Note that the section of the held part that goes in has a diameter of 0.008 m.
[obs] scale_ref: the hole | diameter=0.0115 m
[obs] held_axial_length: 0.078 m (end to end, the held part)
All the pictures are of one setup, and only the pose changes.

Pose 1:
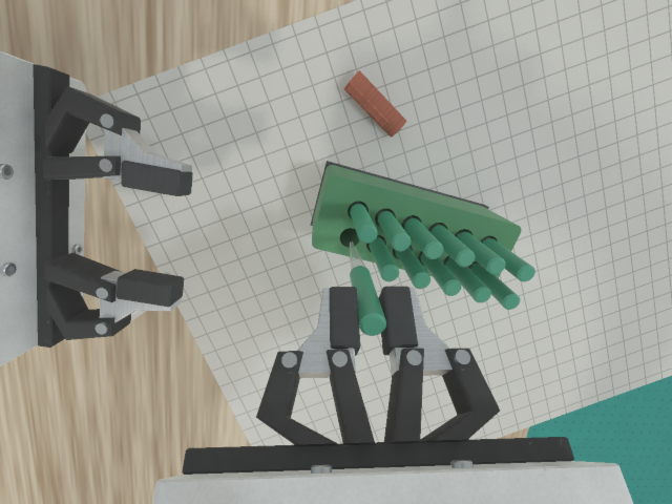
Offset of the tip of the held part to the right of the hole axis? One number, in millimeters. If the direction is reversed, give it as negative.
0
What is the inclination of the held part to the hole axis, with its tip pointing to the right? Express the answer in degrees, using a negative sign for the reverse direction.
0.0
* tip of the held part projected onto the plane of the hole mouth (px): [349, 237]
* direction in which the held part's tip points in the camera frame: [-0.05, -0.37, 0.93]
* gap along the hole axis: 8 mm

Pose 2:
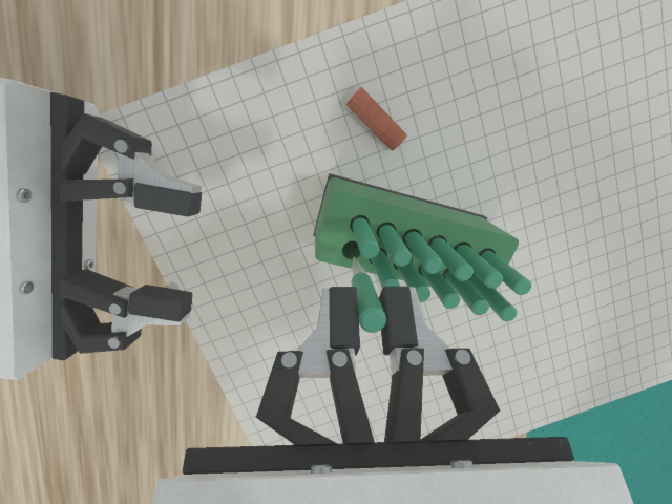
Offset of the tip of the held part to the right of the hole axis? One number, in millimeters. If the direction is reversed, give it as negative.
0
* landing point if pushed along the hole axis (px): [352, 250]
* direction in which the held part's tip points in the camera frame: [-0.02, -0.24, 0.97]
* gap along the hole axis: 12 mm

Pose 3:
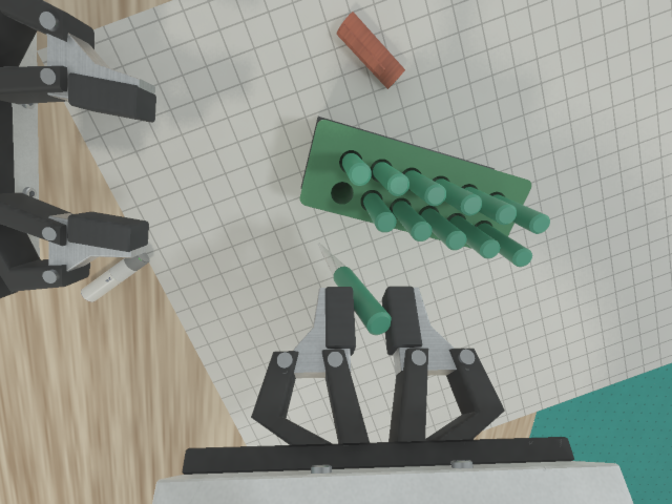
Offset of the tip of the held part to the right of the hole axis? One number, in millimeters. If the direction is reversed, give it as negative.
-15
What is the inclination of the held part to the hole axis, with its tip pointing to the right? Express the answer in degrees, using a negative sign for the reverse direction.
-14.5
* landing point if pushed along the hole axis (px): [319, 243]
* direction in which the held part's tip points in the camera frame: [-0.30, -0.36, 0.89]
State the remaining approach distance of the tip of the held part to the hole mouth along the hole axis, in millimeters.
Unclear when looking along the axis: about 0 to 14 mm. A side view would settle it.
